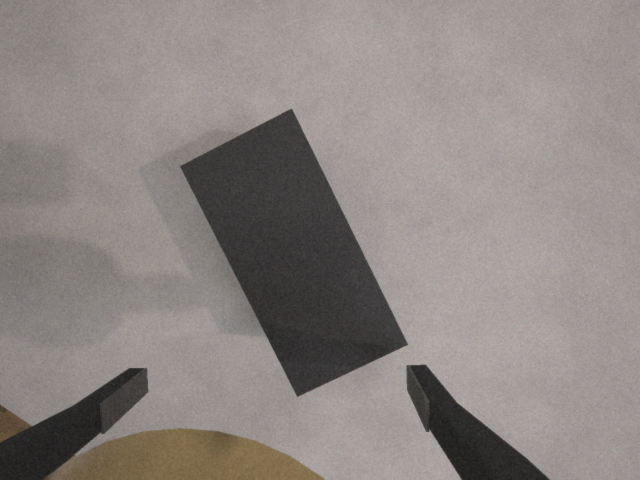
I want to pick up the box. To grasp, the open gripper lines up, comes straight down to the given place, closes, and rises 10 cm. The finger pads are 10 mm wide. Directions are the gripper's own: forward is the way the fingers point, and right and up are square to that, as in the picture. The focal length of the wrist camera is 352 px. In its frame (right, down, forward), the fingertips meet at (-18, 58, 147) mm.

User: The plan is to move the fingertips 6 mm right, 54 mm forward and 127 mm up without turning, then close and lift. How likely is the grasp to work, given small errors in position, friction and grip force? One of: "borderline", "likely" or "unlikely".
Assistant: unlikely

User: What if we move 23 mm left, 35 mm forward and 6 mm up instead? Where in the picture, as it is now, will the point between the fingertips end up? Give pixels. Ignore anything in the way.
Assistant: (241, 336)

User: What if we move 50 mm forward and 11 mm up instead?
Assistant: (289, 319)

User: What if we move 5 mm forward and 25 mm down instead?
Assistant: (279, 430)

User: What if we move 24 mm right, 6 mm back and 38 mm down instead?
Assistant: (335, 477)

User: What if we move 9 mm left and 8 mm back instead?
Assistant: (250, 387)

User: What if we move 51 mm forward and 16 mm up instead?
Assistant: (289, 310)

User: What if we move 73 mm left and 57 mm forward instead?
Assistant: (166, 336)

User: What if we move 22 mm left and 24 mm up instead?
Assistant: (222, 321)
